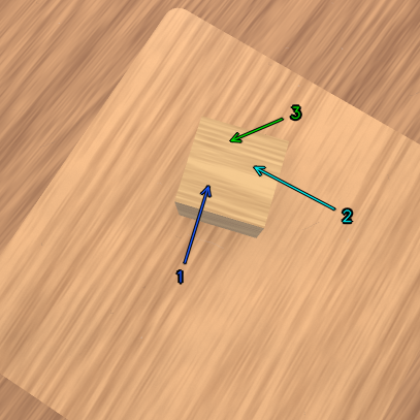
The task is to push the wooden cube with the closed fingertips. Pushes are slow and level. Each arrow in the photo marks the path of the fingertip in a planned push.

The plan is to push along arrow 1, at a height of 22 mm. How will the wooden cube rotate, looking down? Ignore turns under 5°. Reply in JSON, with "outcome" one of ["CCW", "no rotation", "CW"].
{"outcome": "CW"}
